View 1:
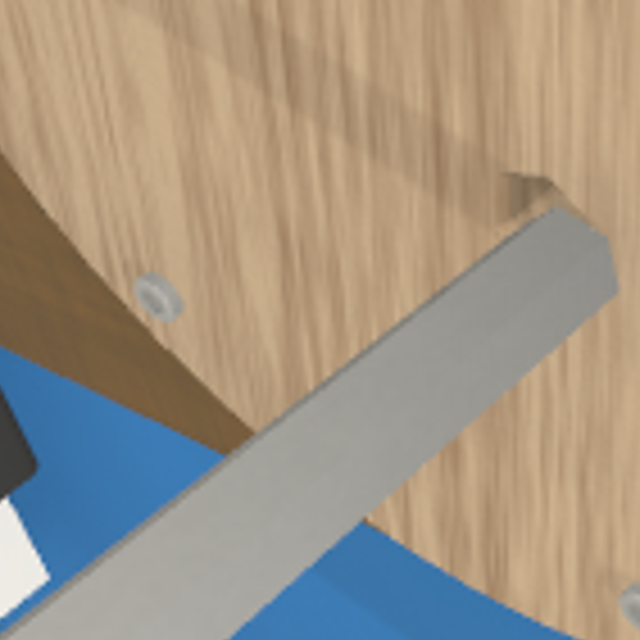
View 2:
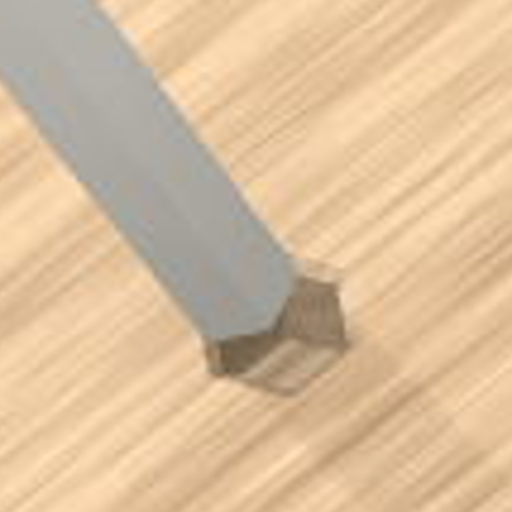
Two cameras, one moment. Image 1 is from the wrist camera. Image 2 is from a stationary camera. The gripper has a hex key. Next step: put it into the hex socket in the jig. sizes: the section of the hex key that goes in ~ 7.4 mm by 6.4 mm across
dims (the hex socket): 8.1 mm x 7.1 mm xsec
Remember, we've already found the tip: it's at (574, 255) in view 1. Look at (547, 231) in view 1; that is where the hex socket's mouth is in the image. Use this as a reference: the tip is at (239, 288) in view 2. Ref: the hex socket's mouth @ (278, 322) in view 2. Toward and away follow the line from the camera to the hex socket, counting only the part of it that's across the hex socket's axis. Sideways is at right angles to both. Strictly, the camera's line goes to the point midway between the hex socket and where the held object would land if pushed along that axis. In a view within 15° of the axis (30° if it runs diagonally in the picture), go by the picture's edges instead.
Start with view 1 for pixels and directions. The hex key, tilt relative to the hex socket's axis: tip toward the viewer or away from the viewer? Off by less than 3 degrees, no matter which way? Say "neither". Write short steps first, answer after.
If it were straight, the hex key would be seen about 59° from end-on
It's seen about 48° from end-on
Its tail end leans 59 - 48 = 11° toward the viewer, so its tip points away from the viewer
Answer: away
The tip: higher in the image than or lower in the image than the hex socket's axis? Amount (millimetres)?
lower, 2.2 mm
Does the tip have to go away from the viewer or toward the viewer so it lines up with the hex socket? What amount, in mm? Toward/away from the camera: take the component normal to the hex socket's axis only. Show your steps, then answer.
View 1: tip at (574, 255), hex socket at (547, 231)
View 2: tip at (239, 288), hex socket at (278, 322)
Let g be the gap along the axis, d the offset away from view 1's camera, and s the offset downward in view 1
s ≈ 2.2 mm
In view 1 it looks -0.2 mm out along the axis: 0.86 g + 0.51 d = -0.2
In view 2 it looks -1.6 mm across the axis (right is positive): 1.0 d + 0.08 s = -1.6
Solving: g = 0.8 mm, d = -1.8 mm
Answer: away, 1.8 mm
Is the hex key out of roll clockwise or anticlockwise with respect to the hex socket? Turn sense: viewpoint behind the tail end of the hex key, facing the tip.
anticlockwise
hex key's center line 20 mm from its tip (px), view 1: (351, 441)
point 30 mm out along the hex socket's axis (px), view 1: (146, 566)
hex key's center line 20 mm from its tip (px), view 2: (110, 121)
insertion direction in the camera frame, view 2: [0.03, 0.49, 0.87]
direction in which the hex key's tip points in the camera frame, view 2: [0.23, 0.43, 0.87]
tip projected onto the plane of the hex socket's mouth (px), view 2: (241, 295)
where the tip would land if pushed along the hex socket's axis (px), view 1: (582, 248)
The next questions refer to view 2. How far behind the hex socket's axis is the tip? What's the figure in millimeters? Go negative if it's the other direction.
2.3
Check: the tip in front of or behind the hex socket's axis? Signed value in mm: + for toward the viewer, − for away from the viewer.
-2.3
